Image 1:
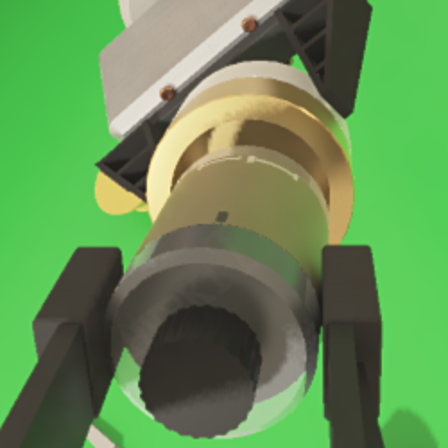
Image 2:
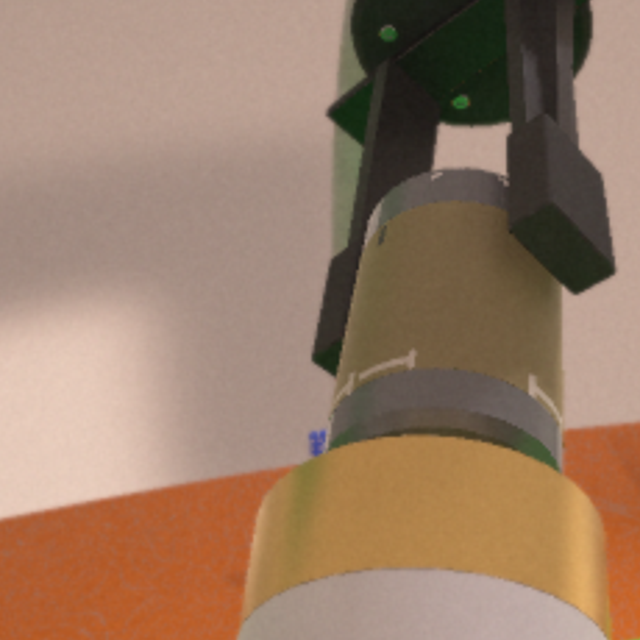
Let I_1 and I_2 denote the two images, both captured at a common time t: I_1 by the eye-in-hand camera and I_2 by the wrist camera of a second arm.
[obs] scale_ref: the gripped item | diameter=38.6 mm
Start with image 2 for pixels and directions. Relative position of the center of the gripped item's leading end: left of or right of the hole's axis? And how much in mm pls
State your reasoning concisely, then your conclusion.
Leading end at (440, 495), hole at (429, 545)
Gap along the axis ≈ 10.8 mm
Pushed straight in, it lands at (437, 553)
Its miss has a component of 7.9 px right
Scale that way ≈ 6.67 px/mm
Offset = 7.9 / 6.67 = 1.2 mm
Answer: 1.2 mm right
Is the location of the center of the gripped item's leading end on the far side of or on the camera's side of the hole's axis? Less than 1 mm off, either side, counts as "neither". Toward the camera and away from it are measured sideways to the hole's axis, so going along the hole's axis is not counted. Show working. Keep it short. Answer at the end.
Image 2: leading end at (440, 495), hole at (429, 545)
Image 1: leading end at (248, 221), hole at (249, 196)
Let g be the gap along the axis, d the offset away from image 2's camera, and s the offset to the right in image 2
s ≈ 1.2 mm
In image 2 it looks 7.9 mm out along the axis: 0.84 g - 0.54 d = 7.9
In image 1 it looks 1.1 mm across the axis (right is positive): 0.85 d - 0.53 s = 1.1
Solving: g = 10.7 mm, d = 2.0 mm
Answer: far side
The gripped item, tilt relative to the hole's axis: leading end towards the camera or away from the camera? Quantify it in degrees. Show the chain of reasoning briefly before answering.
Leading end at (440, 495)
50 mm back along its center line: (459, 282)
If it were straight, that would be at (452, 287)
The difference has a component of 5.6 px towards the camera
At about 3.91 px/mm, that's 5.6 / 3.91 = 1.4 mm
Its tail end leans asin(1.4 / 50) = 2° that way, so its leading end points away from the camera
Answer: 2° away
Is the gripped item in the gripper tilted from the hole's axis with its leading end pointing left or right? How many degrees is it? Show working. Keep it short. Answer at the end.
Leading end at (440, 495)
50 mm back along its center line: (459, 282)
If it were straight, that would be at (452, 287)
The difference has a component of 7.2 px right
At about 5.27 px/mm, that's 7.2 / 5.27 = 1.4 mm
Its tail end leans asin(1.4 / 50) = 2° that way, so its leading end points left
Answer: 2° left
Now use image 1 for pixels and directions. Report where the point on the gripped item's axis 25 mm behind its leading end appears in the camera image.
(235, 264)
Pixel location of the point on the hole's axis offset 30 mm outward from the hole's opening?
(239, 244)
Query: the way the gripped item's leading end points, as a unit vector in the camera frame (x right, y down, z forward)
[0.04, -0.41, 0.91]
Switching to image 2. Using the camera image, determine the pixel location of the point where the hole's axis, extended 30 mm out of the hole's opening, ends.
(438, 396)
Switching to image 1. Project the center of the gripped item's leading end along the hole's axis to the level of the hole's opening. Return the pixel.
(252, 205)
